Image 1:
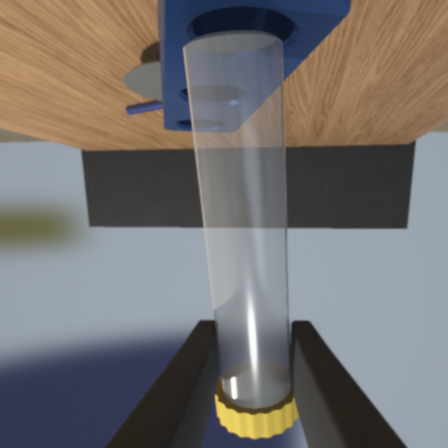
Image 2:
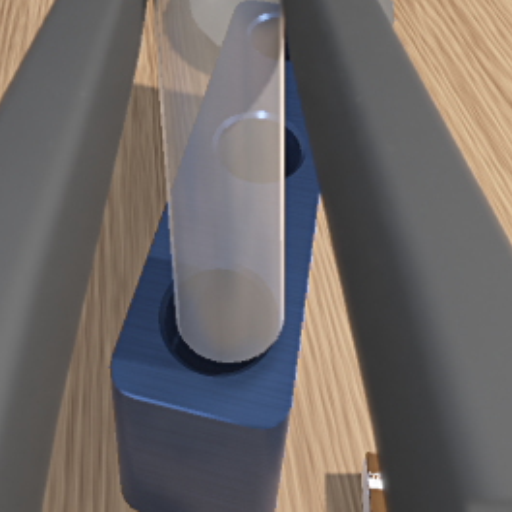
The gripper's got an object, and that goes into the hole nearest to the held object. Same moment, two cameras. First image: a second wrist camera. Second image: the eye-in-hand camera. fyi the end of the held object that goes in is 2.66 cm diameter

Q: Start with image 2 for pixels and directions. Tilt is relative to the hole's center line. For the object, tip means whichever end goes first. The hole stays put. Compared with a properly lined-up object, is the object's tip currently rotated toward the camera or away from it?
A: The tip is rotated 9° toward the camera.
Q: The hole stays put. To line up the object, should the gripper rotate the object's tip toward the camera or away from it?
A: Rotate the tip 9° away from the camera.
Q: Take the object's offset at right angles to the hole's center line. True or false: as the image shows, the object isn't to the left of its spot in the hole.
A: True
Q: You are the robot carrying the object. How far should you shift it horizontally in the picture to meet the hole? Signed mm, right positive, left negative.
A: -2.9 mm
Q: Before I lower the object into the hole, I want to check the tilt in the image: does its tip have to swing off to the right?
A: No
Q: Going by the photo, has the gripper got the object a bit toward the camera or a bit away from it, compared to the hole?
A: A bit toward the camera, 1.6 mm.
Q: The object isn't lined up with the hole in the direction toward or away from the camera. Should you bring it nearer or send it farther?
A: Farther
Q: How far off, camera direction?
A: 1.6 mm too close to the camera.
